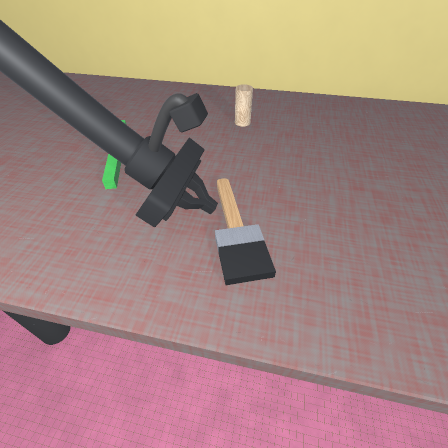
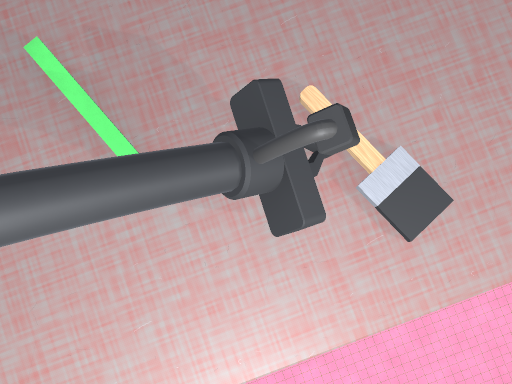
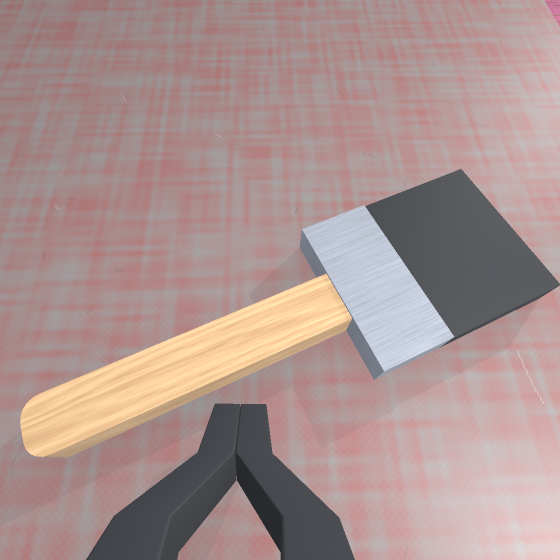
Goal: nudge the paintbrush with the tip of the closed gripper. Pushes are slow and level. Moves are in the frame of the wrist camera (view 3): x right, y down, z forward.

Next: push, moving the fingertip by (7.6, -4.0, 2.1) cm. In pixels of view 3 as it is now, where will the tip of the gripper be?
(461, 285)

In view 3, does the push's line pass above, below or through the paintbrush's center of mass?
Below it

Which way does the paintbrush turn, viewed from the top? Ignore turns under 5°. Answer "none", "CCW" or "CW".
CCW
